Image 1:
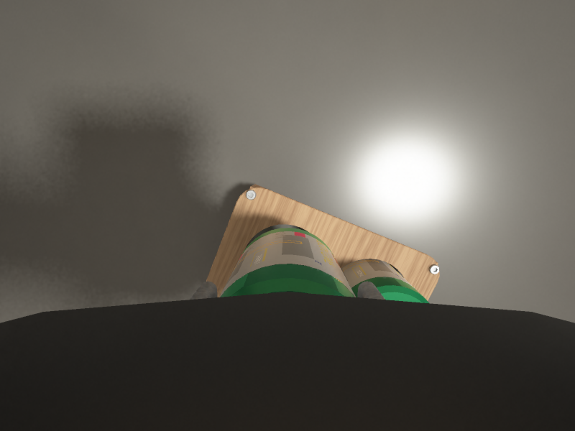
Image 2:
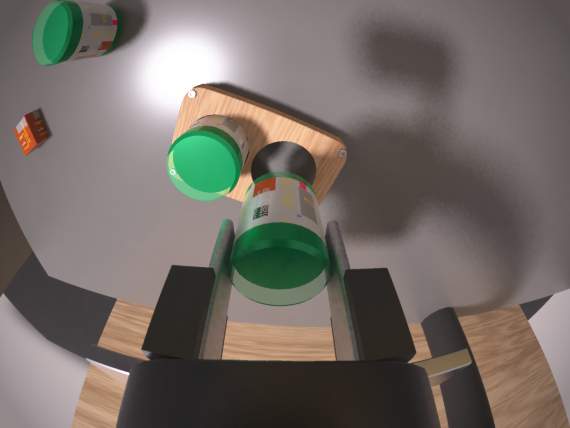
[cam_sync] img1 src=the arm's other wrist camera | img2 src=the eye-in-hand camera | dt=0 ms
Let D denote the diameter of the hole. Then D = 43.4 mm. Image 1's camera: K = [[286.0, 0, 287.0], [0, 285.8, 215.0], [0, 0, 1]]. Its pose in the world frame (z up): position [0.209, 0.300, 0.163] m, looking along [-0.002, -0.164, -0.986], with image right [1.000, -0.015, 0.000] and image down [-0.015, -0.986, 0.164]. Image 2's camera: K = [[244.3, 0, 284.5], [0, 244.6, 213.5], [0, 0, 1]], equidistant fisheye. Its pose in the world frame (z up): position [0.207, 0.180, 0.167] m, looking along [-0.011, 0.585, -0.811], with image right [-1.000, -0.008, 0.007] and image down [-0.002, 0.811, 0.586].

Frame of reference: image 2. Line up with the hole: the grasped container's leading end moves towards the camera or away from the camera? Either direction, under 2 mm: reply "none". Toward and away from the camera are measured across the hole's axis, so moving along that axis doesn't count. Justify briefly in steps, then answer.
Image 2: leading end at [280, 202], hole at [283, 172]
Image 1: leading end at [287, 276], hole at [284, 265]
Let g be the gap along the axis, d the offset away from image 2's camera, and s the offset to the right in image 2
s ≈ -1.8 mm
In image 2 it looks 17.3 mm out along the axis: 0.44 g + 0.9 d + 0.01 s = 17.3
In image 1 it looks 4.1 mm out along the axis: 0.33 g - 0.94 d + 0.04 s = 4.1
Solving: g = 28.2 mm, d = 5.5 mm
So: towards
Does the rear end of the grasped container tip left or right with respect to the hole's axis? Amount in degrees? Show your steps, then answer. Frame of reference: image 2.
Leading end at [280, 202]
50 mm back along its center line: [279, 269]
If it were straight, that would be at [279, 269]
The difference has a component of 0.0 px right
At about 2.44 px/mm, that's 0.0 / 2.44 = 0.0 mm
Its rear end leans asin(0.0 / 50) = 0° that way
So: 0°
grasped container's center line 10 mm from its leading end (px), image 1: [287, 285]
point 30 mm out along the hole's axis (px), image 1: [283, 290]
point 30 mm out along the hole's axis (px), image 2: [283, 196]
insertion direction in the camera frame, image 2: [-0.01, -0.59, 0.81]
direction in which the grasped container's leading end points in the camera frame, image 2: [-0.01, -0.59, 0.81]
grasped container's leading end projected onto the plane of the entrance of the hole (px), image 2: [280, 179]
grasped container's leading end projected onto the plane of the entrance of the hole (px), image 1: [287, 255]
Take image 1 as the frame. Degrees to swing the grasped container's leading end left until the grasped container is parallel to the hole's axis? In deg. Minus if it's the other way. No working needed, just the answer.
0
